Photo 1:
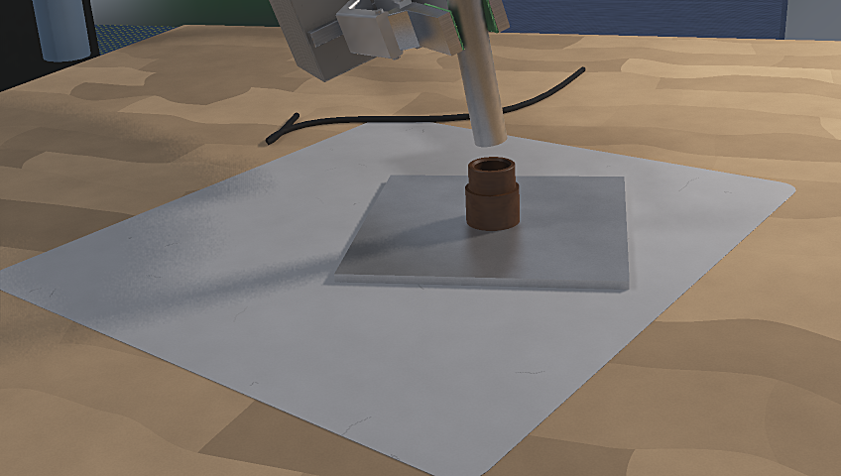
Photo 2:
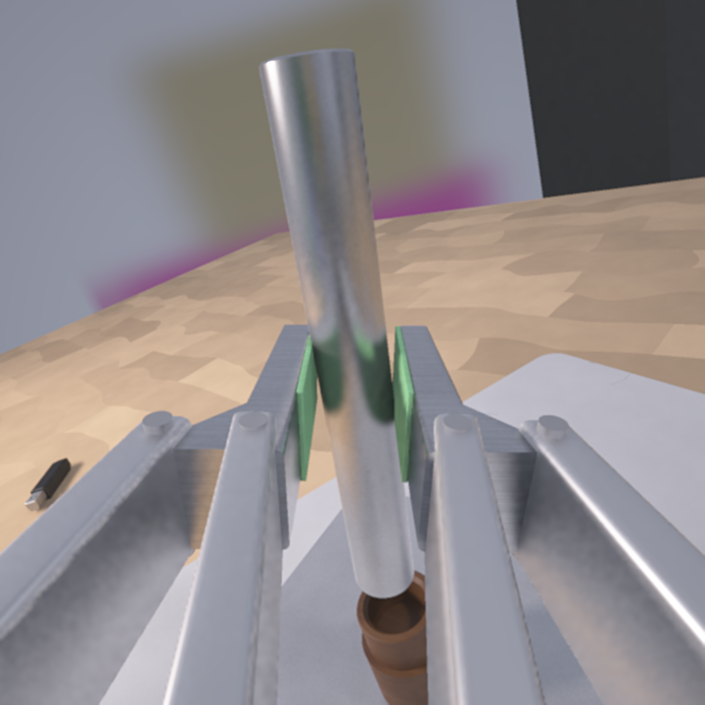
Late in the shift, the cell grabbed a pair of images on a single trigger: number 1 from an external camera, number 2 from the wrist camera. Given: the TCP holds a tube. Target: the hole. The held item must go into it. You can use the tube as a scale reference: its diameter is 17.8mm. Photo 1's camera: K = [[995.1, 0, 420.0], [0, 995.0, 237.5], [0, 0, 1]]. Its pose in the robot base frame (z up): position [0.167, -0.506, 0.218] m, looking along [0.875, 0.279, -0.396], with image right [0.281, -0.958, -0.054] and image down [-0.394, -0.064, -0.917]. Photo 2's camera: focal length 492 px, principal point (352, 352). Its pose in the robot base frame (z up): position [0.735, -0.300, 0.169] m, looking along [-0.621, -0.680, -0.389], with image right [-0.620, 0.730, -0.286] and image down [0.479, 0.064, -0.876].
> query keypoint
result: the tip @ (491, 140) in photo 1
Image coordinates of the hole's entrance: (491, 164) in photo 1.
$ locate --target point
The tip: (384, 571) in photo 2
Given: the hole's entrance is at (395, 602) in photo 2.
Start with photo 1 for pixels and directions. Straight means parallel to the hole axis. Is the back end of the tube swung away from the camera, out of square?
No
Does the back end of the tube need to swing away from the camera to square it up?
Yes
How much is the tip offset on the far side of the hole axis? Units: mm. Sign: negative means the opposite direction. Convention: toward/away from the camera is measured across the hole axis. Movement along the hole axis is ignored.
0.0
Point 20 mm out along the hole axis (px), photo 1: (490, 129)
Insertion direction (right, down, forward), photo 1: [0.05, 0.92, 0.40]
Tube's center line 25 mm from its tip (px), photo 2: (374, 508)
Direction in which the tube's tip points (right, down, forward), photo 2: [0.13, 0.90, 0.42]
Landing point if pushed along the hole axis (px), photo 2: (395, 602)
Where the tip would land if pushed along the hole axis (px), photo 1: (491, 164)
